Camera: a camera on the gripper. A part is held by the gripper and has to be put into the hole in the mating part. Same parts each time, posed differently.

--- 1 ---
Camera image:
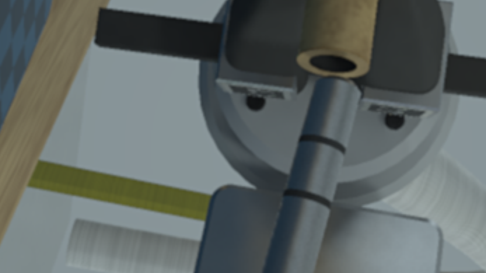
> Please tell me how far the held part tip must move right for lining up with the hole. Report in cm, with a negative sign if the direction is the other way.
-0.12

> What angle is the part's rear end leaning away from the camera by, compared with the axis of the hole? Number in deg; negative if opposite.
-2
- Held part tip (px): (339, 82)
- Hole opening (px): (333, 63)
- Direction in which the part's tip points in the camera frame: [0.26, -0.92, 0.28]
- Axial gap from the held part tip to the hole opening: 0.25 cm

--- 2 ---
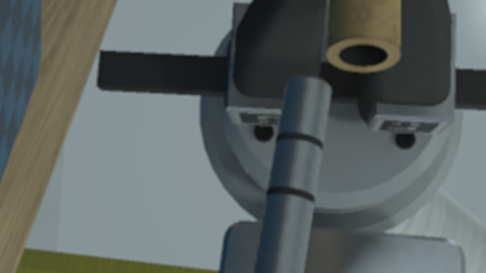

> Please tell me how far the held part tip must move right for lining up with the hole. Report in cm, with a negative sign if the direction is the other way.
0.72

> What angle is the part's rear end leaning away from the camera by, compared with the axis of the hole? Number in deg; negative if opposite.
-1

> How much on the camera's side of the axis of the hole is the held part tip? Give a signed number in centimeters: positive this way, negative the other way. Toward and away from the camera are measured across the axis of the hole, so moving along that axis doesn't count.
-0.34
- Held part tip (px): (309, 81)
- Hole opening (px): (363, 55)
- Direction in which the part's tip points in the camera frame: [0.15, -0.93, 0.34]
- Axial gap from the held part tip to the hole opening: 0.25 cm

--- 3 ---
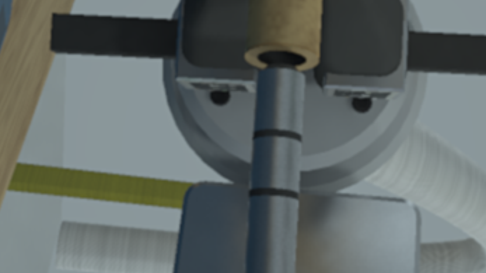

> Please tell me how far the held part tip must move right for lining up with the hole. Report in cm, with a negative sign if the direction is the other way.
0.00

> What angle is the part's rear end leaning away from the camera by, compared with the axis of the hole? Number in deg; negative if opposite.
0

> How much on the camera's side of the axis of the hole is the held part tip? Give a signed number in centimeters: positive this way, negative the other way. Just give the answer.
0.00
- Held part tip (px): (281, 69)
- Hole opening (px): (281, 58)
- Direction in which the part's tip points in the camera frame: [0.05, -0.97, 0.22]
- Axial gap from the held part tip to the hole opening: 0.15 cm

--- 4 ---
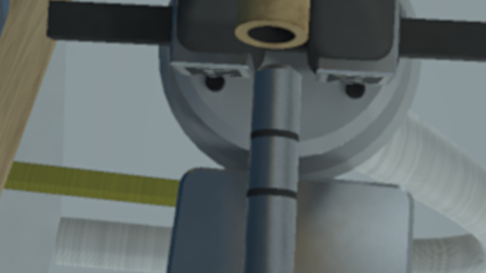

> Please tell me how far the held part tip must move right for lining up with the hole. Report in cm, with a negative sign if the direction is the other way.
-0.12

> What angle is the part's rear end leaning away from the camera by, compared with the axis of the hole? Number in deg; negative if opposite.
0

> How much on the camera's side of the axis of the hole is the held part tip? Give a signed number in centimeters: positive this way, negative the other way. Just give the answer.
0.11
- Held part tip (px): (277, 69)
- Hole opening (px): (271, 34)
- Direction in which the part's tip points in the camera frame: [0.04, -0.97, 0.23]
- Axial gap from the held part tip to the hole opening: 0.53 cm
